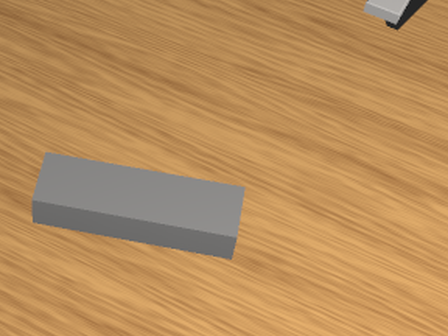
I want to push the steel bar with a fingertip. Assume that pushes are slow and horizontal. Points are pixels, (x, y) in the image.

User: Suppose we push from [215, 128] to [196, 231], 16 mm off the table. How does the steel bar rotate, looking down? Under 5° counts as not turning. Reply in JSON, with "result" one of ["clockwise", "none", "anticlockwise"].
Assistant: {"result": "clockwise"}
